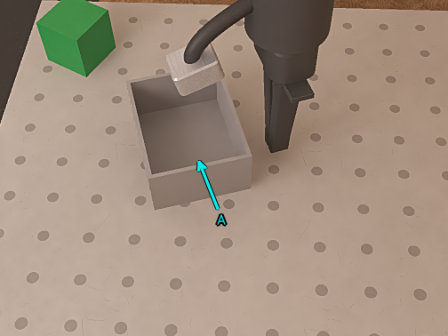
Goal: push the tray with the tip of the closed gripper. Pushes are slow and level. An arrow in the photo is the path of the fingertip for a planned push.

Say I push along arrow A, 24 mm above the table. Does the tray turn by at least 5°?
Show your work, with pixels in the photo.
The push goes from (217, 208) to (199, 162).
In the photo, it goes mostly up.
The center of mass is at (187, 138).
The push's line passes through the center of mass.
Pushing up, through the center of mass, slides it with almost no turn.
Answer: No
